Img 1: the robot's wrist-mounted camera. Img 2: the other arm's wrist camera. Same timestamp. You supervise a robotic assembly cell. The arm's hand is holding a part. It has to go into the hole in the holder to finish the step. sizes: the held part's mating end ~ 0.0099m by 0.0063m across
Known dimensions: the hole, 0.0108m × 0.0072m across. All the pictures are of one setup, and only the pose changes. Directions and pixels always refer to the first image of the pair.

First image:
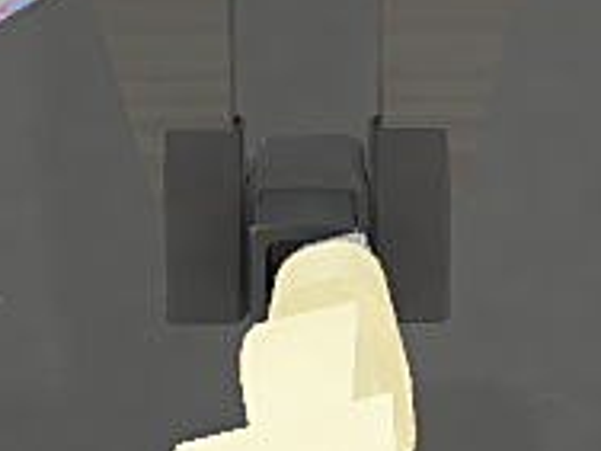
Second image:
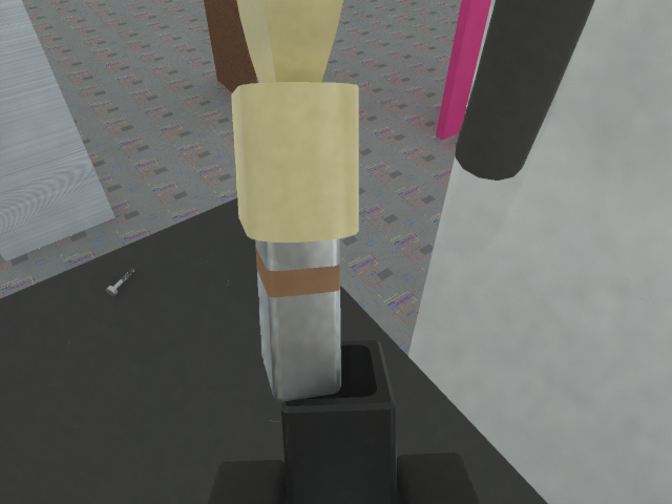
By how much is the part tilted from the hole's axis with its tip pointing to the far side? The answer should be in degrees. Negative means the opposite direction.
0
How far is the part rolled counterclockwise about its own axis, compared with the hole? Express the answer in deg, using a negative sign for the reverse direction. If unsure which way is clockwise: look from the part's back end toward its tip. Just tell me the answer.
14
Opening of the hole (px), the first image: x=304, y=296
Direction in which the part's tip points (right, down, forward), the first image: [0.01, -0.14, 0.99]
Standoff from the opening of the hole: 0.2 mm

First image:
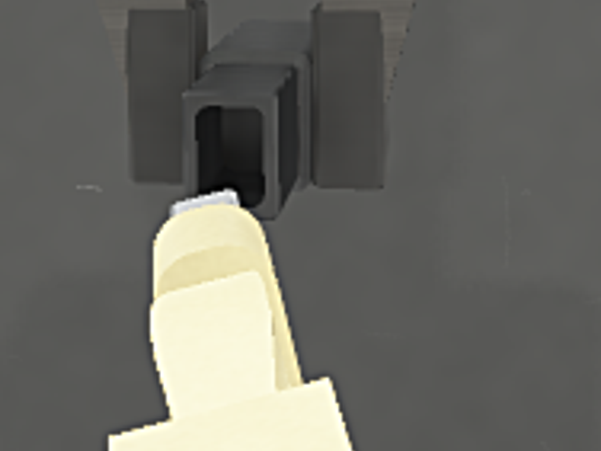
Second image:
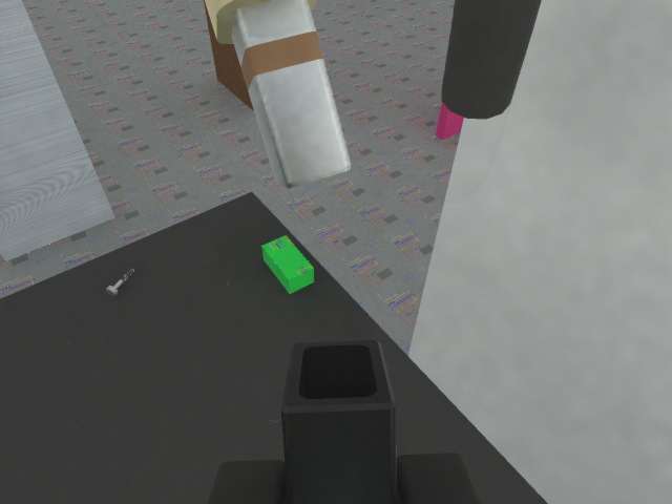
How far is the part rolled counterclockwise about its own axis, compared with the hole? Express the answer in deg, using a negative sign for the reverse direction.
13
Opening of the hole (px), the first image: x=230, y=157
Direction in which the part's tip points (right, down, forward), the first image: [-0.13, -0.20, 0.97]
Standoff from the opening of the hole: 18.8 mm

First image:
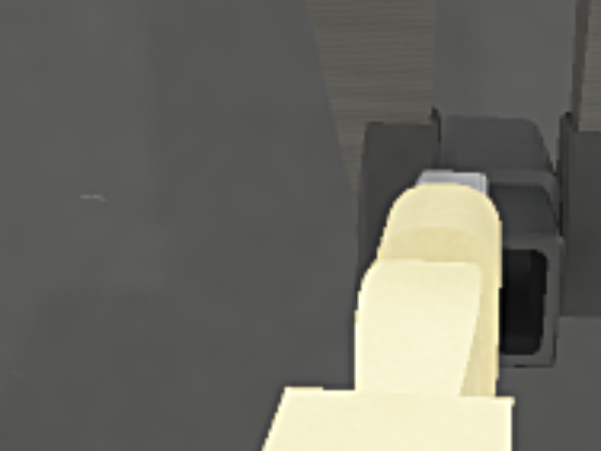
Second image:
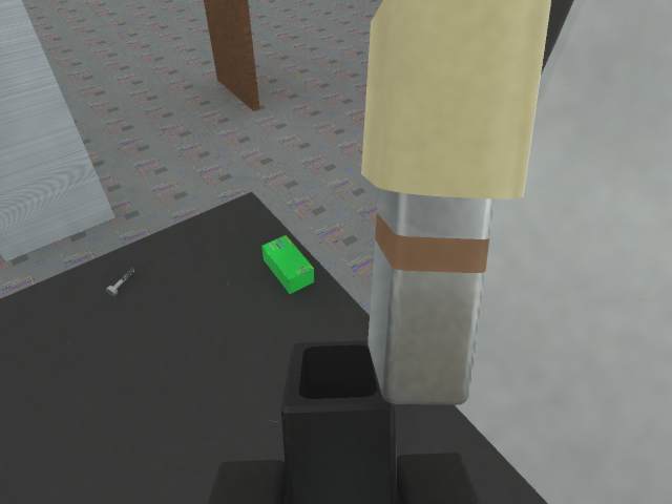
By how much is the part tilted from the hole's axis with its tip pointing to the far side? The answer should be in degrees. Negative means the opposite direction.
1
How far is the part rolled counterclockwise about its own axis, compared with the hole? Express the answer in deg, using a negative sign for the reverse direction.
2
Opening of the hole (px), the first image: x=507, y=302
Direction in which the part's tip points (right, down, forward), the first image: [0.12, -0.22, 0.97]
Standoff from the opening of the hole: 4.3 mm

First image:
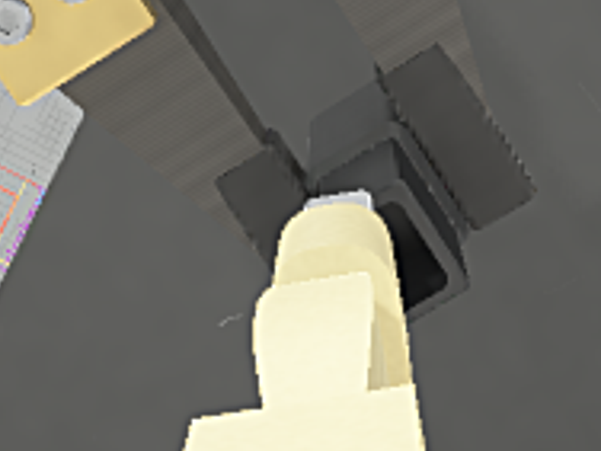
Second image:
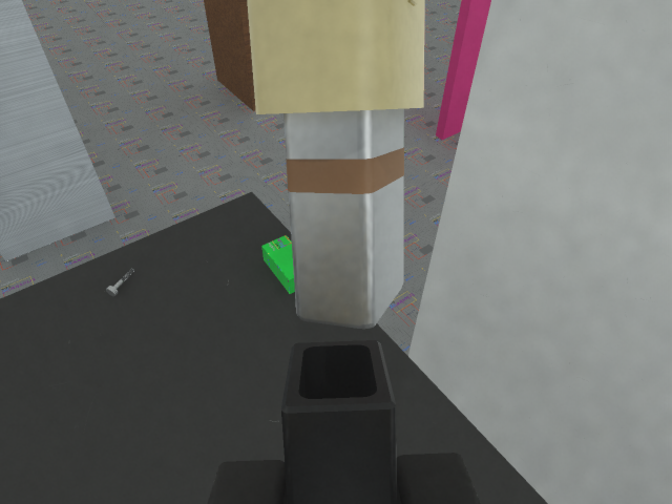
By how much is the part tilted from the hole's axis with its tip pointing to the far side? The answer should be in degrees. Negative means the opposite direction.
2
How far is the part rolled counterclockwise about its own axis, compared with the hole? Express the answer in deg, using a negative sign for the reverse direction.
-22
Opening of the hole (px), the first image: x=394, y=258
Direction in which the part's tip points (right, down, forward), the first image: [0.01, -0.20, 0.98]
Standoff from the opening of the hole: 9.6 mm

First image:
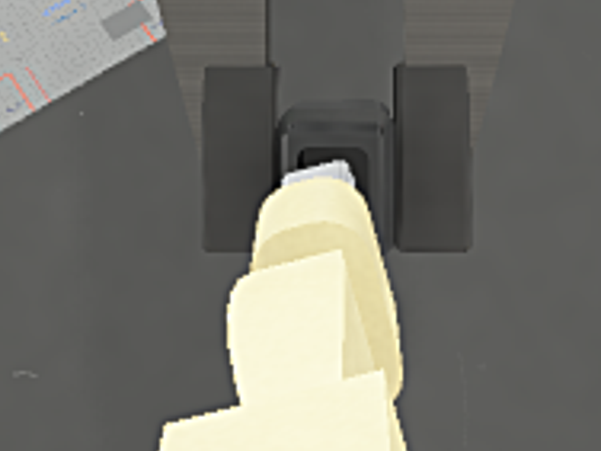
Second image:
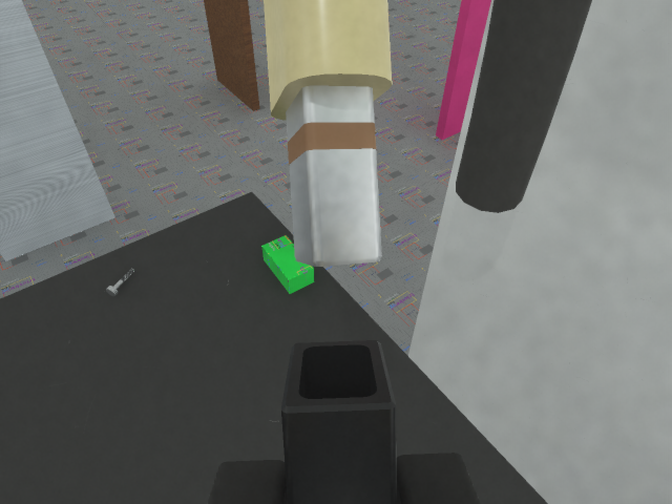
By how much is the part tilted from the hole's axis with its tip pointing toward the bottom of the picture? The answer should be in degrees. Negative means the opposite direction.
-11
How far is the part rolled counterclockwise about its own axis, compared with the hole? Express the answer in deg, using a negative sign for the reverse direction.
15
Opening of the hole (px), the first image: x=332, y=200
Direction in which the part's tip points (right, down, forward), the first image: [-0.01, -0.23, 0.97]
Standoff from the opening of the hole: 11.1 mm

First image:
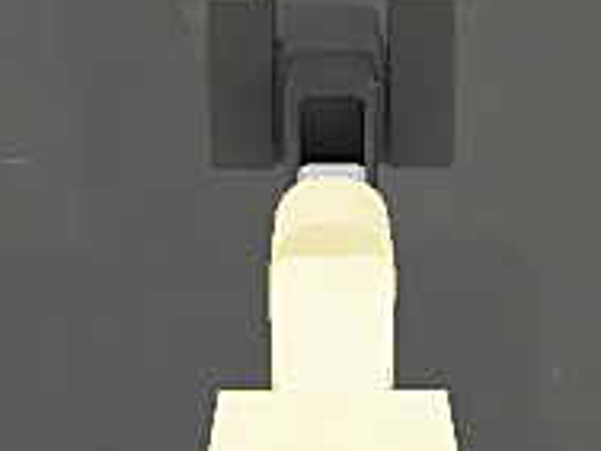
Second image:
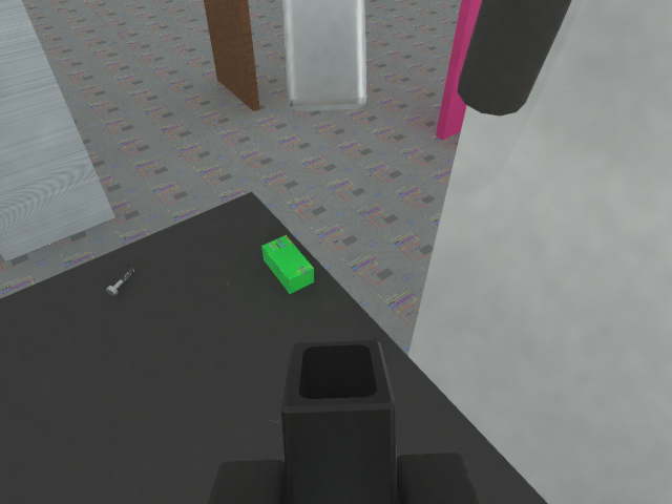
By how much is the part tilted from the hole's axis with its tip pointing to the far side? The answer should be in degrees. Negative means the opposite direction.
0
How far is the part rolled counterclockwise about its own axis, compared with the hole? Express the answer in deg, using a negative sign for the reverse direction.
0
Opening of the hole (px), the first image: x=331, y=143
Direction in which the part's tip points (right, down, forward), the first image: [-0.01, -0.23, 0.97]
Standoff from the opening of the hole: 25.1 mm
